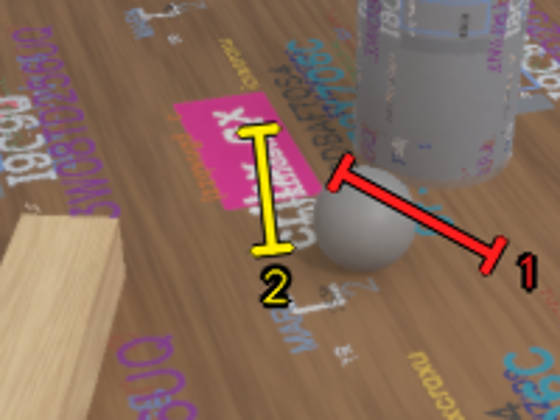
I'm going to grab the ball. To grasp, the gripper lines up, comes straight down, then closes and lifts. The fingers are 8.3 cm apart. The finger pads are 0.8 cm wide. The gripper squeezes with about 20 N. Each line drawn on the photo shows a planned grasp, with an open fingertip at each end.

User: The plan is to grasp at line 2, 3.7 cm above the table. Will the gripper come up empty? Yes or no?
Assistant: Yes
